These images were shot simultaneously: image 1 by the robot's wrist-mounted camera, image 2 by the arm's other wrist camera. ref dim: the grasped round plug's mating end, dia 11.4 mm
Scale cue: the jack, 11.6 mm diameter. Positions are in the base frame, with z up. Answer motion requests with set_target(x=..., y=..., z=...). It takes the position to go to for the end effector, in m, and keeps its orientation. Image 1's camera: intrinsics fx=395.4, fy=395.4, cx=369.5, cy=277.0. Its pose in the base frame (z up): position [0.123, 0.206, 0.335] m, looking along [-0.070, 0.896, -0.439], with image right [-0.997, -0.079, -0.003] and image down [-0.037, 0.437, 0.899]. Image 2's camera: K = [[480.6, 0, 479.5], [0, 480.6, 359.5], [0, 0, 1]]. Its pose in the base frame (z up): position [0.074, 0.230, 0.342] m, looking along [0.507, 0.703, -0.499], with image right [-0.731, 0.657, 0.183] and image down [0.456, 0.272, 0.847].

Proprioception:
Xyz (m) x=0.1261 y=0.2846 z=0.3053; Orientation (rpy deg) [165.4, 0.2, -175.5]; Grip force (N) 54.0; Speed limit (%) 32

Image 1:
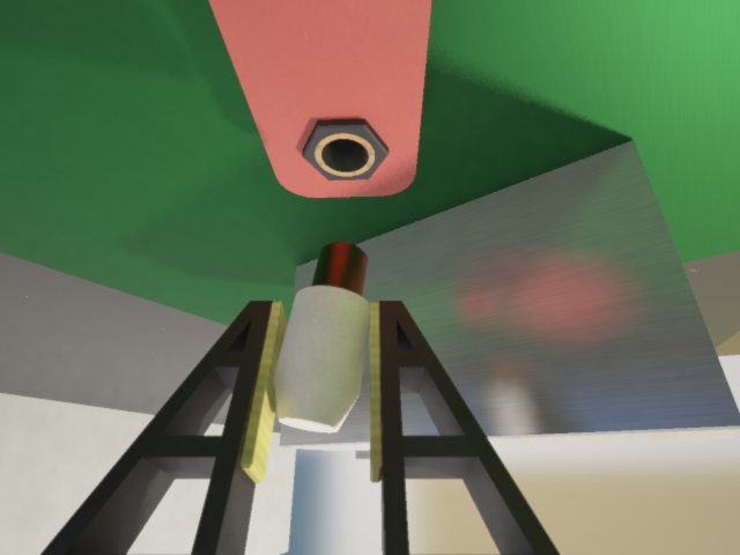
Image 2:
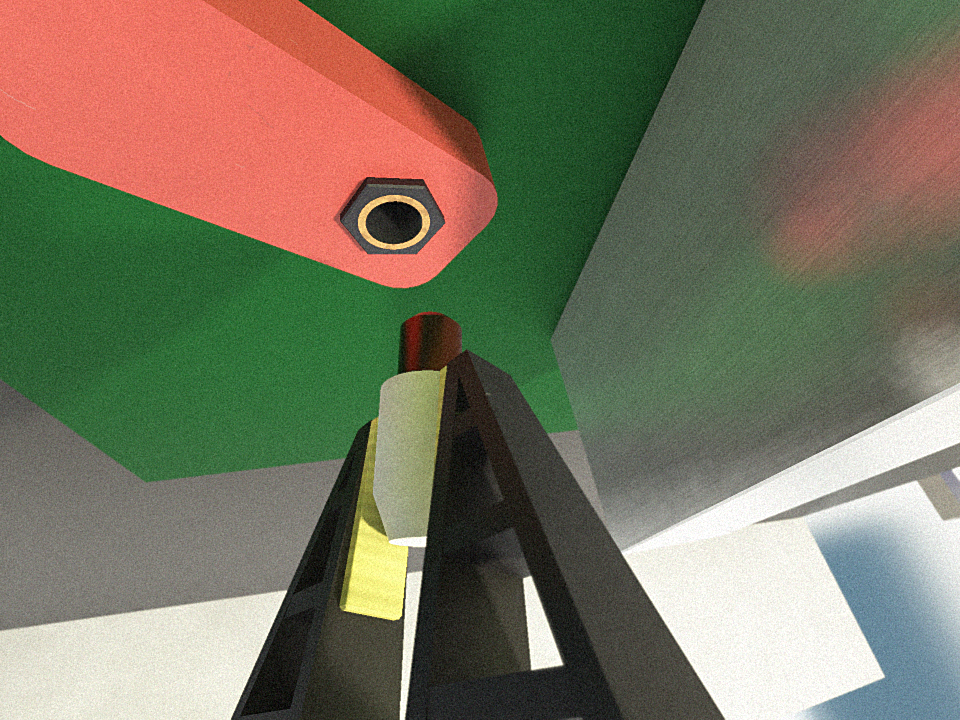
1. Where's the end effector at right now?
x=0.1261 y=0.2846 z=0.3053

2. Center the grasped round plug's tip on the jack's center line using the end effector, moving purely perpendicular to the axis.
set_target(x=0.1271, y=0.2795, z=0.3053)
